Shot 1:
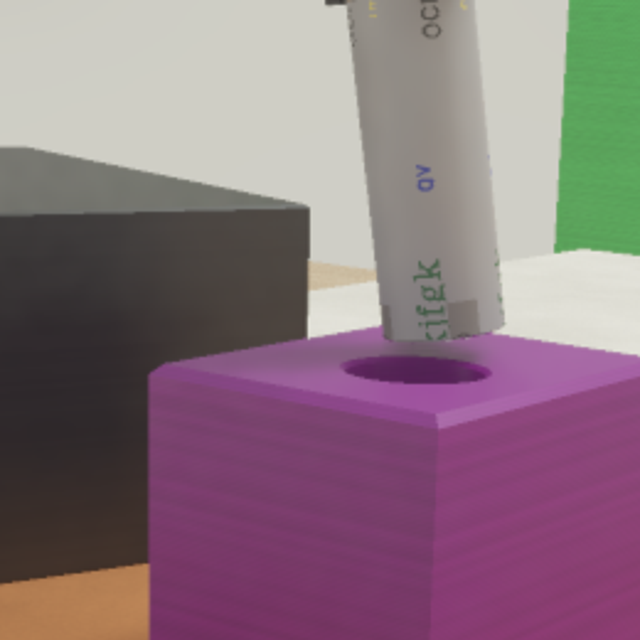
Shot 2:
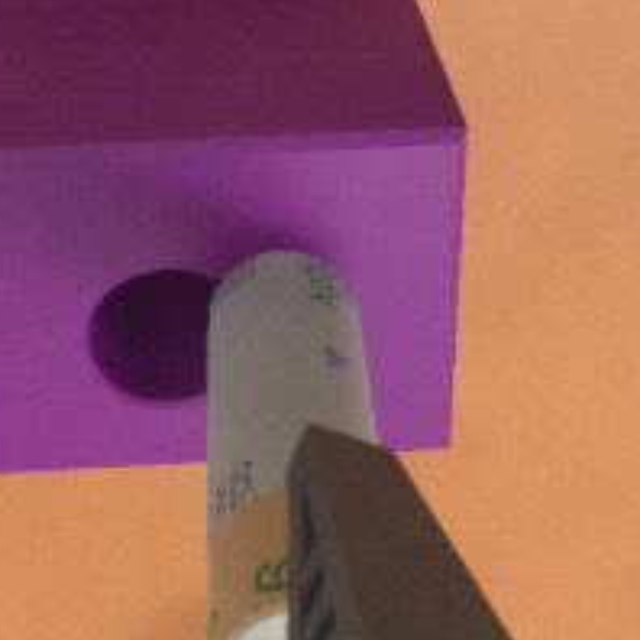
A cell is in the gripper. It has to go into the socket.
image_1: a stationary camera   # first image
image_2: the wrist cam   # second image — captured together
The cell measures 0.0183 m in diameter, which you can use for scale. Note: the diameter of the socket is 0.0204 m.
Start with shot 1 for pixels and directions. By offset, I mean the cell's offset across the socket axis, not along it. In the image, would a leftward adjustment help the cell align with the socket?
Yes
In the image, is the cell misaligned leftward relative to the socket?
No
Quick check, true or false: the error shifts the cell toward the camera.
False
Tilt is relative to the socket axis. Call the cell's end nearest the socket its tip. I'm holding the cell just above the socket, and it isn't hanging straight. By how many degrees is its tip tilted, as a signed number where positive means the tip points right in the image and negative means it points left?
8°
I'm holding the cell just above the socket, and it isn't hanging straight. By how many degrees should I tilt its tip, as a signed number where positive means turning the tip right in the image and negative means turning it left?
-8°
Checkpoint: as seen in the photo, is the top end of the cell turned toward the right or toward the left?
left
